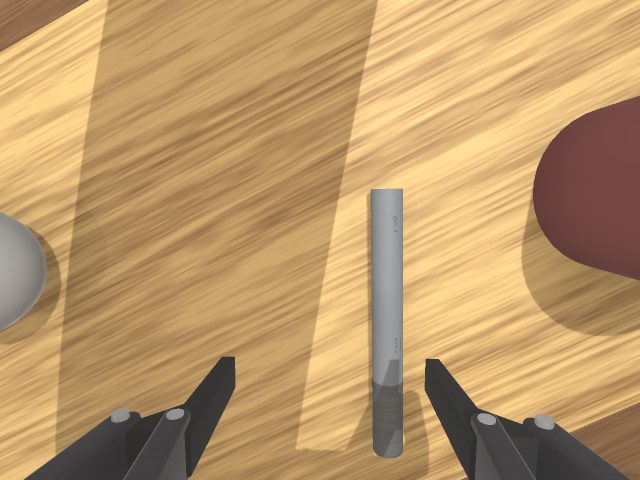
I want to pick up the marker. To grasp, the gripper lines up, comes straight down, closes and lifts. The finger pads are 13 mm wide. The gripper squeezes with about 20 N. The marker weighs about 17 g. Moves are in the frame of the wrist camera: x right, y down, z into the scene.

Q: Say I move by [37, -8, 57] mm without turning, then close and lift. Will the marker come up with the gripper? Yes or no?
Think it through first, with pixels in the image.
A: Open fingertips: [327, 320] and [464, 321]
Their height above the table: 4 mm
Way in: clear.
The fingers overlap it by 12 mm from their tips.
Width at the pads: 15 mm
Once gripped, the pads press on it head-on.
Weight: about 17 g
Center of mass: [387, 324], 0 mm horizontally from the middle of where it's gripped
The pads can hold that.
Answer: Yes

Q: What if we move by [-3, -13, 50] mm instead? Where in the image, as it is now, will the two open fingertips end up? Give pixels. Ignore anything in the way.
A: [250, 314] and [392, 315]

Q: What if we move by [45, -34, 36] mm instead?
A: [345, 275] and [499, 276]
